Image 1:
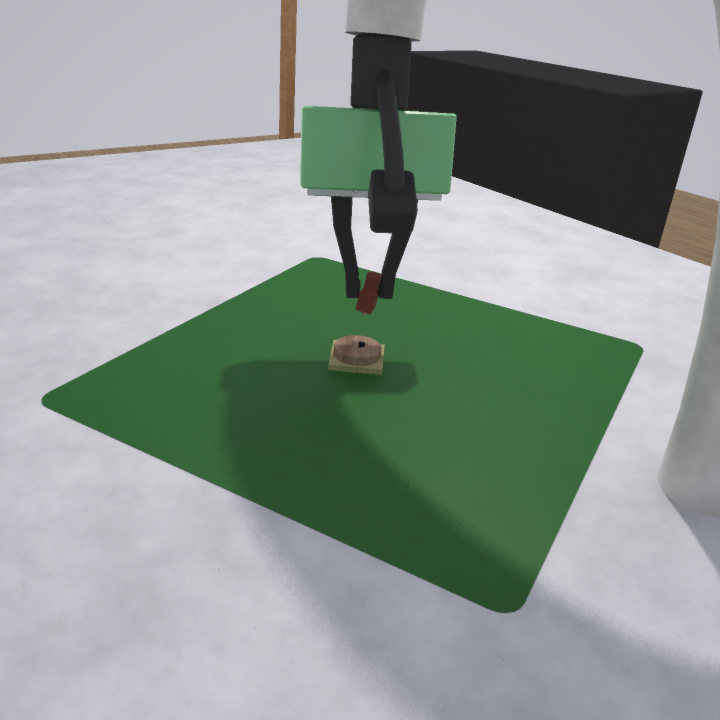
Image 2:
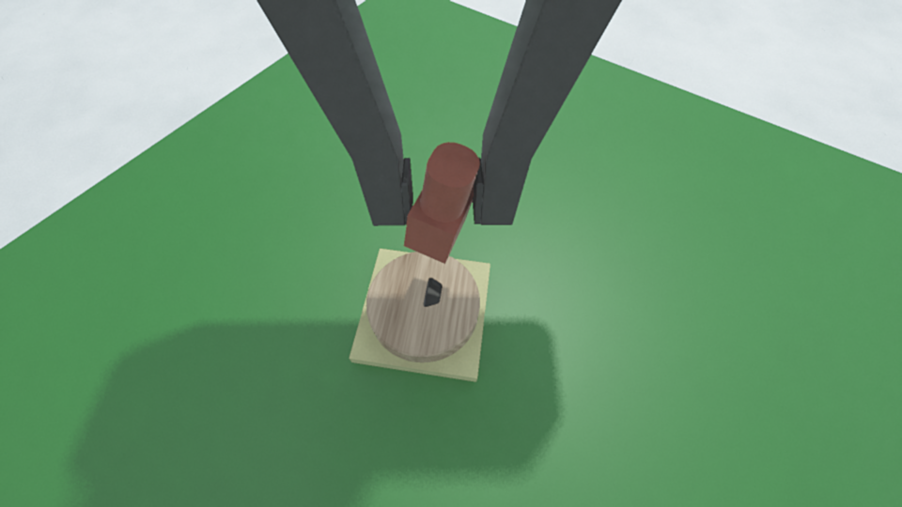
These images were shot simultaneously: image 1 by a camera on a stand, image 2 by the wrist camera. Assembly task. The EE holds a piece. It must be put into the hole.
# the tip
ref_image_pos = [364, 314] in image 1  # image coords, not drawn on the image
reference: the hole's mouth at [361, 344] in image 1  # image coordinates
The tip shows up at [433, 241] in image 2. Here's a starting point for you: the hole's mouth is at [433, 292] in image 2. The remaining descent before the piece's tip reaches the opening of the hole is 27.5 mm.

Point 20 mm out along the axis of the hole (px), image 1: [363, 324]
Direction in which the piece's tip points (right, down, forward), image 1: [-0.23, 0.85, 0.48]
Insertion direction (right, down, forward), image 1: [-0.07, 0.87, 0.48]
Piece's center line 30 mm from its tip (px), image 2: [447, 185]
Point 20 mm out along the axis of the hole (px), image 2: [431, 268]
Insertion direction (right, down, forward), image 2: [-0.01, 0.51, 0.86]
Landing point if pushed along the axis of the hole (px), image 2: [435, 277]
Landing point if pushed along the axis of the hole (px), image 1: [361, 341]
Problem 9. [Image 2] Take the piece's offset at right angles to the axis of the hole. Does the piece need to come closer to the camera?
Yes.
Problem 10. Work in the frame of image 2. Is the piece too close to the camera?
No.
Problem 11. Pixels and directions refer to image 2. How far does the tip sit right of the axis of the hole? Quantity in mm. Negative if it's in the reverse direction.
1.0
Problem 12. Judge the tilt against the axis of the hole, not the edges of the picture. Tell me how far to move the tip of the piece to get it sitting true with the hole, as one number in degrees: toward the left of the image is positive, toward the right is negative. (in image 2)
-9°
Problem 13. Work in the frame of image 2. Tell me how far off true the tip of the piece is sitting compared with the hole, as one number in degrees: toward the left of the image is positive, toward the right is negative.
9°
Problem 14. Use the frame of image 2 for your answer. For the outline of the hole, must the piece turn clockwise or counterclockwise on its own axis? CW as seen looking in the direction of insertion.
Counterclockwise
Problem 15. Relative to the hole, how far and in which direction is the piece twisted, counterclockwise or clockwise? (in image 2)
It's twisted 13° clockwise.
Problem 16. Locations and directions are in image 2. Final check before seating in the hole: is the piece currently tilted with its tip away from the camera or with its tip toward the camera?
It is tilted with its tip 2° away from the camera.
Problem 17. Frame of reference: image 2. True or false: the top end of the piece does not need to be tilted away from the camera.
False
